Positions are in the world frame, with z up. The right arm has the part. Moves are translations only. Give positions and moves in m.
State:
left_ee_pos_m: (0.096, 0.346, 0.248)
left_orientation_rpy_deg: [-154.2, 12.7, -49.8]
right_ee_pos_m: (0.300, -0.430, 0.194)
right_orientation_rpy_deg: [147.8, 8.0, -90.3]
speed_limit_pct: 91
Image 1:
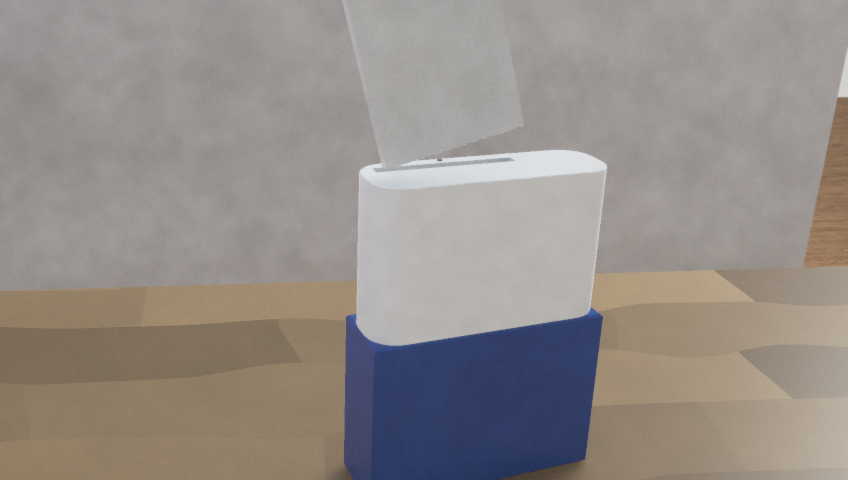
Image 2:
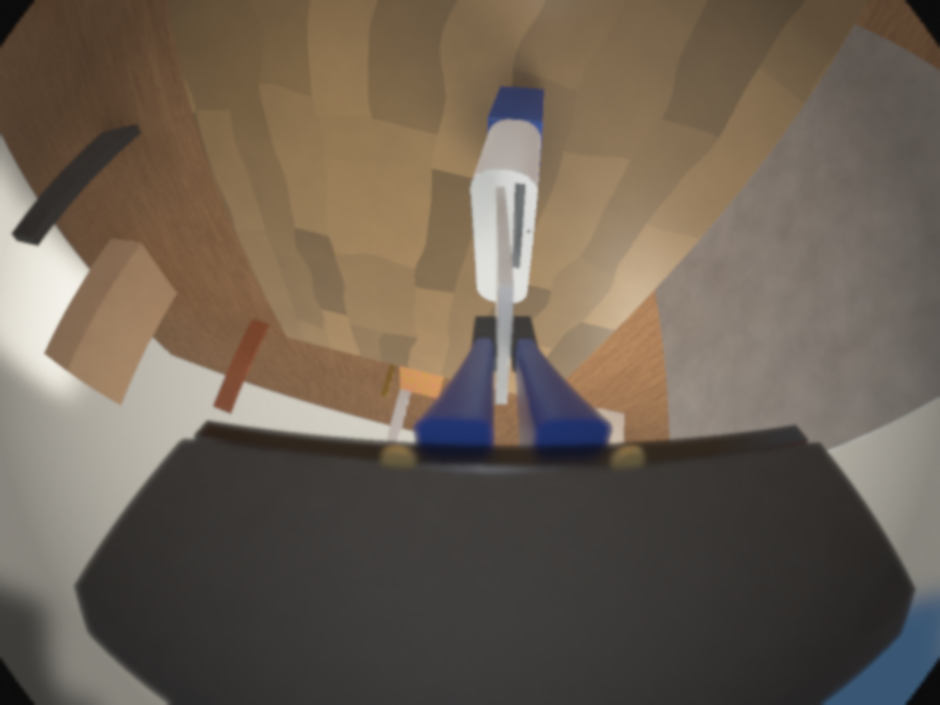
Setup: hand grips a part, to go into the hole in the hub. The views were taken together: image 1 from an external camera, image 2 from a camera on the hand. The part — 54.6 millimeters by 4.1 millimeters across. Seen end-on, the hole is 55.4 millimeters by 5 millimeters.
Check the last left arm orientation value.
[-154.2, 12.7, -49.8]
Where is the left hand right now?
(0.096, 0.346, 0.248)
